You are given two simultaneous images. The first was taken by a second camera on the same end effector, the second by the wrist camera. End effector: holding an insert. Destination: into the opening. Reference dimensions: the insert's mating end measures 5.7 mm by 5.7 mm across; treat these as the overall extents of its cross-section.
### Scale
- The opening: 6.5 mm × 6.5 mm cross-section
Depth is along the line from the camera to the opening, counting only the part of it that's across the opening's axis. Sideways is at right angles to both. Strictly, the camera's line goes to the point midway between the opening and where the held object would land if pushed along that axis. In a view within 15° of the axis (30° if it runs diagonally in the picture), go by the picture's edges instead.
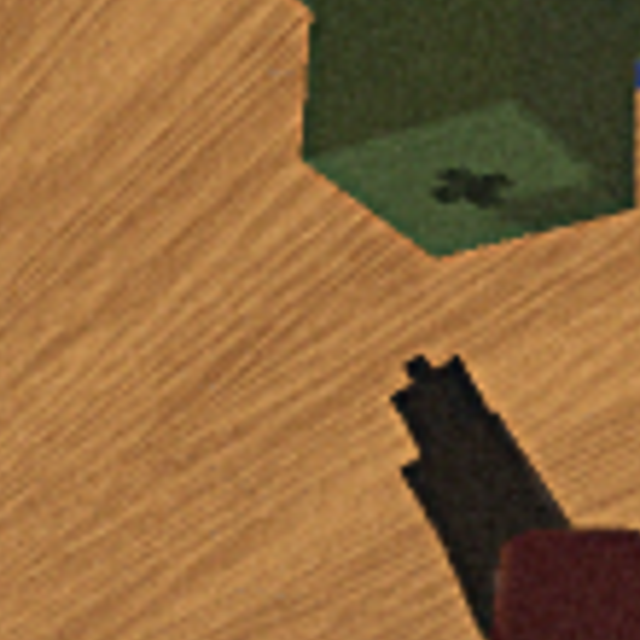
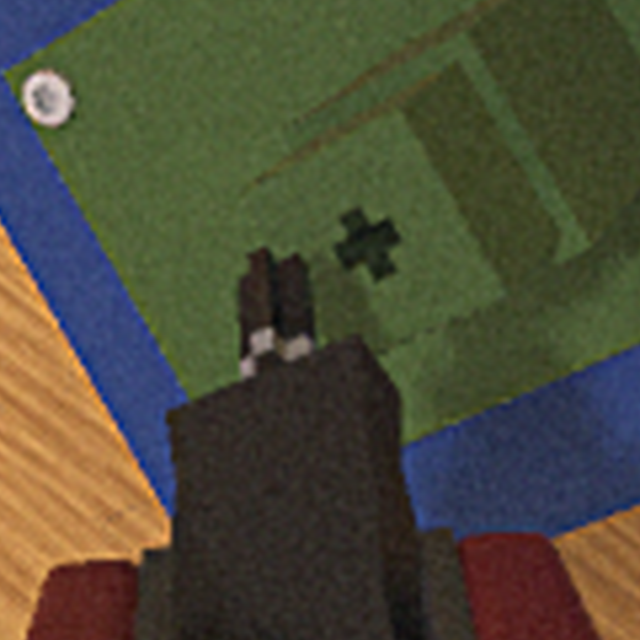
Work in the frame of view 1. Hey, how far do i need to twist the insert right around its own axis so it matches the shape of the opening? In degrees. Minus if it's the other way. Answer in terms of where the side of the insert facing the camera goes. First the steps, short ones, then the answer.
Across its tip, its midline runs from (394, 402) to (462, 360)
Matched to the opening, that would run from (397, 406) to (458, 356)
So it's rolled about 10° right
So: -10

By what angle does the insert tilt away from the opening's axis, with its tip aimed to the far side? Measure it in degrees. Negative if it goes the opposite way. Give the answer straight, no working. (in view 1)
28

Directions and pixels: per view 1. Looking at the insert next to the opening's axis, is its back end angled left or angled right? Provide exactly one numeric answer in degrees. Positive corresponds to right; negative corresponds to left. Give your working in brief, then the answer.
Tip at (428, 381)
10 mm back along its center line: (475, 470)
If it were straight, that would be at (422, 514)
The difference has a component of 50.9 px right
At about 14.61 px/mm, that's 50.9 / 14.61 = 3.5 mm
Its back end leans asin(3.5 / 10) = 20° that way, so its tip points left
So: 20

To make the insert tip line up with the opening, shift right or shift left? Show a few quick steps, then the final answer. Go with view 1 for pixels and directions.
Tip at (428, 381), opening at (472, 188)
Gap along the axis ≈ 14.6 mm
Pushed straight in, it lands at (435, 200)
Its miss has a component of 36.0 px left
Scale that way ≈ 13.58 px/mm
Offset = 36.0 / 13.58 = 2.7 mm
So: right

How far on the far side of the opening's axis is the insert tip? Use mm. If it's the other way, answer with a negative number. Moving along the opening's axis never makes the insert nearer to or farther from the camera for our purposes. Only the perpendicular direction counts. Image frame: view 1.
2.1

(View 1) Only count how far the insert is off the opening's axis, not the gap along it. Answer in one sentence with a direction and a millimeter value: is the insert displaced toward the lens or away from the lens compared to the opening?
It is displaced 2.1 mm away from the lens.

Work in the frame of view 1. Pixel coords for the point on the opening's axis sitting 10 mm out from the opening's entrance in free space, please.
(468, 311)

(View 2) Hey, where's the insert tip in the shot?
(272, 271)

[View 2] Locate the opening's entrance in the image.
(367, 244)

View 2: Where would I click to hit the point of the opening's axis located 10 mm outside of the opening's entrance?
(320, 286)

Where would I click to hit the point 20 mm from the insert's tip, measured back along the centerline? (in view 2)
(287, 464)

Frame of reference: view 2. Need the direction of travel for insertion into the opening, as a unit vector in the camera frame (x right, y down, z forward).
[0.47, -0.22, 0.85]

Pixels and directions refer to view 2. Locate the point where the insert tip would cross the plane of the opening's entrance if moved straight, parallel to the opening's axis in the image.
(344, 211)
